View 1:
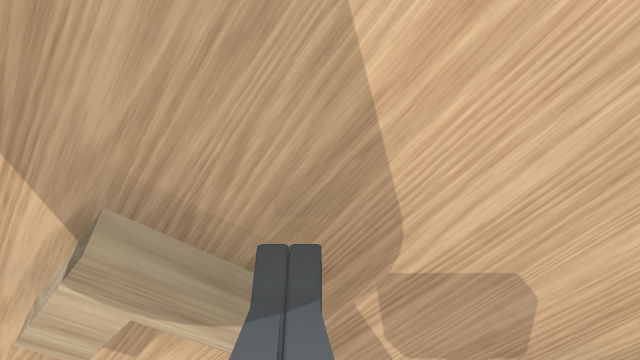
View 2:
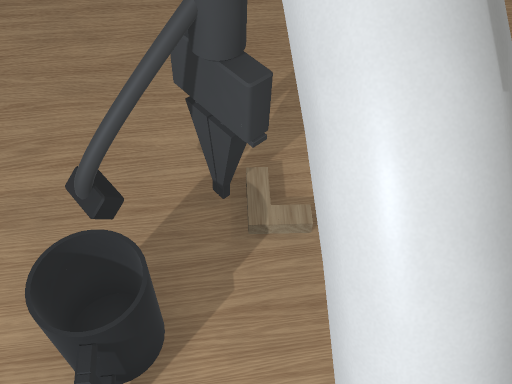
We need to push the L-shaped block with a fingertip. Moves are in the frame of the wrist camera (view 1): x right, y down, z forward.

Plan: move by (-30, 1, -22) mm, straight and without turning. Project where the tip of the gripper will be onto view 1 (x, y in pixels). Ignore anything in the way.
(158, 271)

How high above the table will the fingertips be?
26 mm

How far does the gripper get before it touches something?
About 18 mm

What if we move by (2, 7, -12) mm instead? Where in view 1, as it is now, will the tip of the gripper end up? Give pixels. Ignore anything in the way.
(294, 289)
